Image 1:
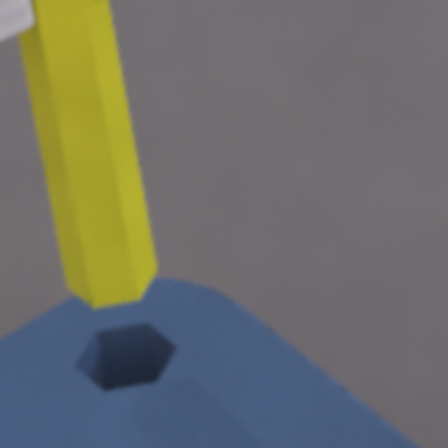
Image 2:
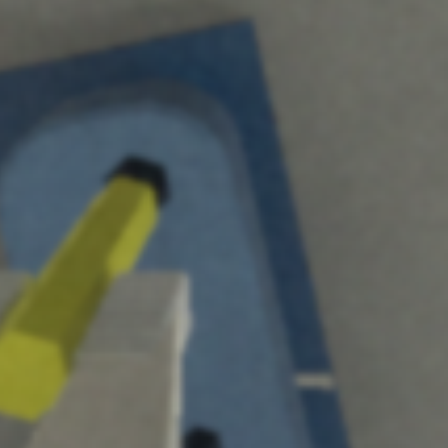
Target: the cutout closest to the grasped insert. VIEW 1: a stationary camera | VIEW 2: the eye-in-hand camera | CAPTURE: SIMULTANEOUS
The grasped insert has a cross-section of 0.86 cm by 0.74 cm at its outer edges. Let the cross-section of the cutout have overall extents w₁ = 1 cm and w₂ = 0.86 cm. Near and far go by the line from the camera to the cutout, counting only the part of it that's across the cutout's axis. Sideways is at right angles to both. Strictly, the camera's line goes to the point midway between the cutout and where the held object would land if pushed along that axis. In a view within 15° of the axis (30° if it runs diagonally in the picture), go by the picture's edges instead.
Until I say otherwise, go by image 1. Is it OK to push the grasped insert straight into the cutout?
Yes. It's lined up and straight, so slide it straight in.
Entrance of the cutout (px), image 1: [126, 356]
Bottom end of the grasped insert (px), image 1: [112, 278]
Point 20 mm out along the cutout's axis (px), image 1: [97, 198]
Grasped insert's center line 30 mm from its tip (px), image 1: [65, 33]
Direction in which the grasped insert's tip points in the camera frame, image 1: [0.07, 0.78, 0.62]
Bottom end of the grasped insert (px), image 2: [126, 207]
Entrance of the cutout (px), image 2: [137, 188]
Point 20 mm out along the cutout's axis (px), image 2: [113, 228]
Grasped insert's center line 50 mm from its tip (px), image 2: [41, 344]
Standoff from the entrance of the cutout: 10.1 mm
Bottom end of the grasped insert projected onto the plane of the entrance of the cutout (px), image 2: [137, 188]
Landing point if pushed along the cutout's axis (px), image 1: [126, 357]

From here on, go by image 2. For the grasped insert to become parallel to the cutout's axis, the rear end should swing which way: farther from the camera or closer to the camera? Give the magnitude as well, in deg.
0°
